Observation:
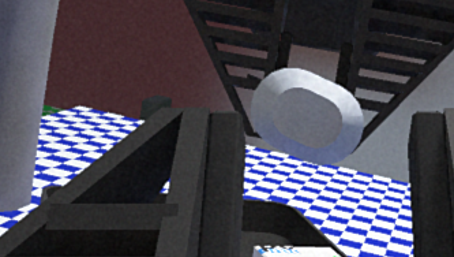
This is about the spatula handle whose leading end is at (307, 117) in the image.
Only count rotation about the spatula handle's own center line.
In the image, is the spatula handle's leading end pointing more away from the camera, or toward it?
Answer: Toward
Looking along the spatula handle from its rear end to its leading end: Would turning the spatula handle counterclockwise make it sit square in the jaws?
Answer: No
